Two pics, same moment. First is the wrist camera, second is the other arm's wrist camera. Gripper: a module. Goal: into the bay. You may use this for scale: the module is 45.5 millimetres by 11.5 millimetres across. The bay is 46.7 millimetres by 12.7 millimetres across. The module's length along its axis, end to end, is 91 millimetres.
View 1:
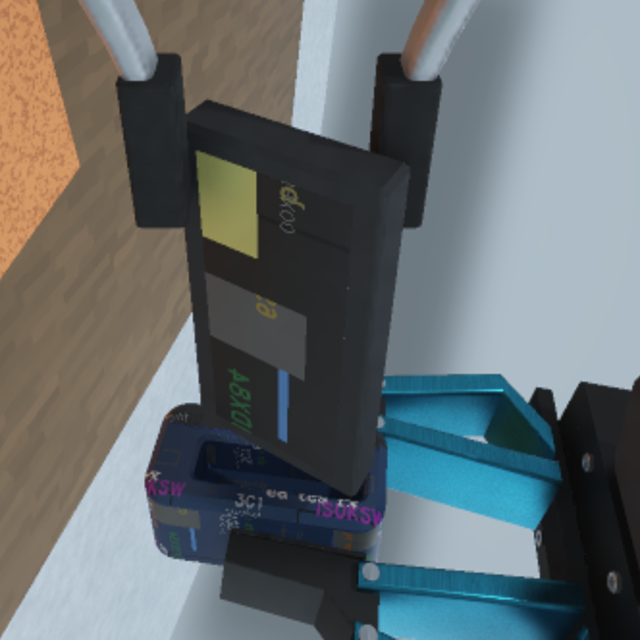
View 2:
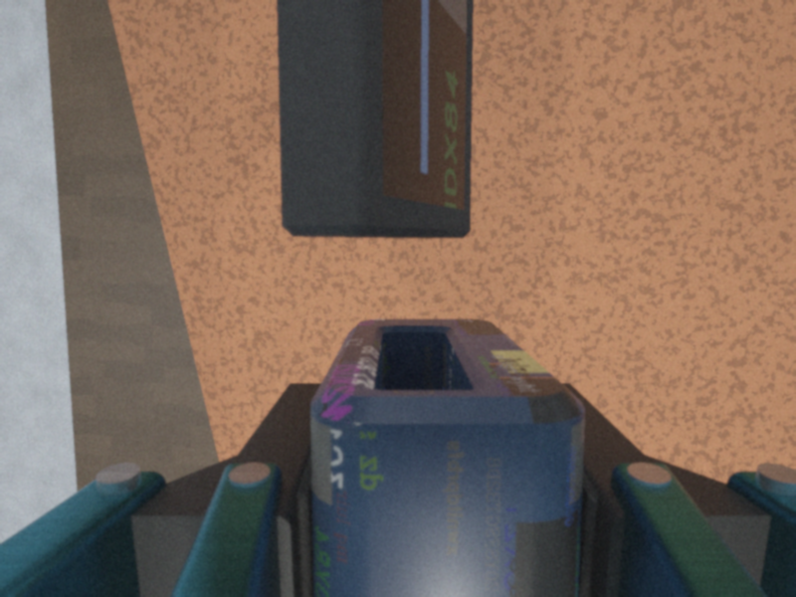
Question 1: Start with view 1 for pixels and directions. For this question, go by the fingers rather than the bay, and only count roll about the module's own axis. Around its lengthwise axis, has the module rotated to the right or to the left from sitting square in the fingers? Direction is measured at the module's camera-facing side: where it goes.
Left
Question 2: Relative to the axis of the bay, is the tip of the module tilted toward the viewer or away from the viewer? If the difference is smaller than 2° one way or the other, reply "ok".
ok
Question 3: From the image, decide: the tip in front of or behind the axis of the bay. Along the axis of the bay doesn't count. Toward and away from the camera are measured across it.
In front
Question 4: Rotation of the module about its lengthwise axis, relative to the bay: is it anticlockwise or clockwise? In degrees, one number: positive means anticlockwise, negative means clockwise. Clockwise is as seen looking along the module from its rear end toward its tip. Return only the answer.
-23
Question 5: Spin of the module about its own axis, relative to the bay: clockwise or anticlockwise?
Clockwise
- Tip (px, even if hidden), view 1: (284, 440)
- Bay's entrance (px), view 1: (280, 467)
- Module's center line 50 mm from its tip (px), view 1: (285, 300)
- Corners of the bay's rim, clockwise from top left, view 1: (202, 436), (366, 457), (364, 500), (191, 476)
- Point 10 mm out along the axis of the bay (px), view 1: (280, 445)
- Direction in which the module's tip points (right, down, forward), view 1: [0.00, 0.81, 0.58]
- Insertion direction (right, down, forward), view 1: [0.00, 0.81, 0.58]
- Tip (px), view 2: (395, 237)
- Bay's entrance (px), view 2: (418, 349)
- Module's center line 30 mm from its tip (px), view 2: (395, 34)
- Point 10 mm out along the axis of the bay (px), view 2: (418, 286)
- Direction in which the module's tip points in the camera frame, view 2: [0.00, 0.99, 0.10]
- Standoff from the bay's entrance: 17.7 mm
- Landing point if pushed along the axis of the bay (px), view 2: (395, 351)
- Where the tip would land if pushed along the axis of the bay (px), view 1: (283, 479)
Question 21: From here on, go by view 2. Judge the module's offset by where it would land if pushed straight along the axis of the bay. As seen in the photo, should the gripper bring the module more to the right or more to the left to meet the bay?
It should bring it more to the right.
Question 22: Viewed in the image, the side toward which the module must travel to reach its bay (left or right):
Right
